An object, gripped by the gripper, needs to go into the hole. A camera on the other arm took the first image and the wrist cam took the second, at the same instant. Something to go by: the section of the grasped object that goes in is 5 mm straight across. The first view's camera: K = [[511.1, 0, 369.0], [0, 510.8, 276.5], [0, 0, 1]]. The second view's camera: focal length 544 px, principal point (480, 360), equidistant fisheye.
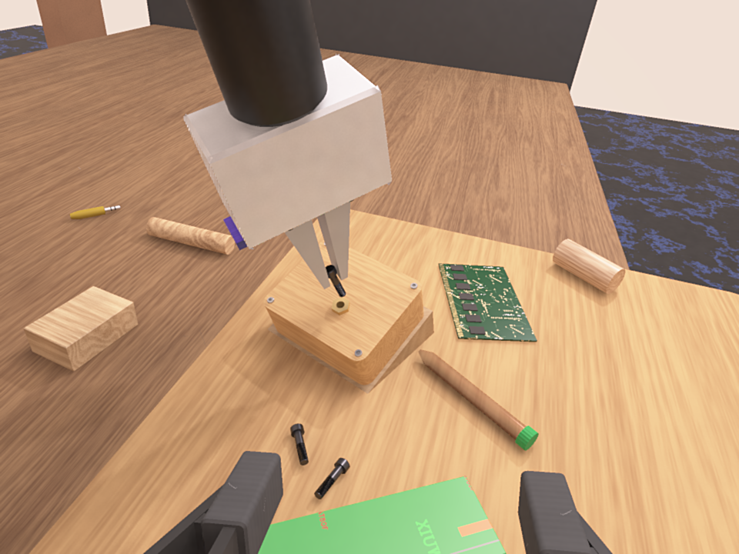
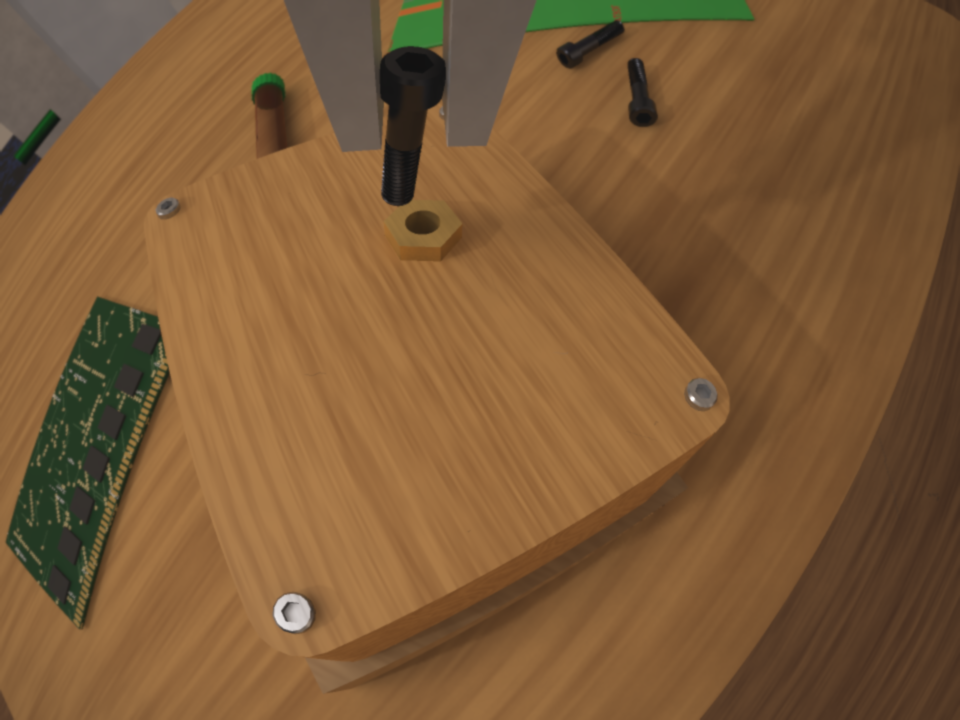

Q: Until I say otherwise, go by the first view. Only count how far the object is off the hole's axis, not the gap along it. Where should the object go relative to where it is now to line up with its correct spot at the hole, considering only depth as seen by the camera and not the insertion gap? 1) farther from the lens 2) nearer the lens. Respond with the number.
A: 2

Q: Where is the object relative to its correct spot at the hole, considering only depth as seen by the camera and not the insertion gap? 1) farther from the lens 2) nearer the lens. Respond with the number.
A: 1

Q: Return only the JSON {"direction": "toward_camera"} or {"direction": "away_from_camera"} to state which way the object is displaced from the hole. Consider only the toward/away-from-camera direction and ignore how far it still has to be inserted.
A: {"direction": "away_from_camera"}

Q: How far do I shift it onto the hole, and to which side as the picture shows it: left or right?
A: 3 mm to the left

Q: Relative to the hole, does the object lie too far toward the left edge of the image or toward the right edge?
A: It lies too far toward the right edge.

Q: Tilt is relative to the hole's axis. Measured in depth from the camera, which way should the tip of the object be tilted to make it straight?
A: Away from the camera

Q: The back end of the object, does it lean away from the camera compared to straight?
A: Yes

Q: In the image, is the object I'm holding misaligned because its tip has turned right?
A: Yes

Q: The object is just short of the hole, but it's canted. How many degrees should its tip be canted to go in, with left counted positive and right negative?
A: +9°

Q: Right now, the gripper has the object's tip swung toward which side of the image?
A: Right
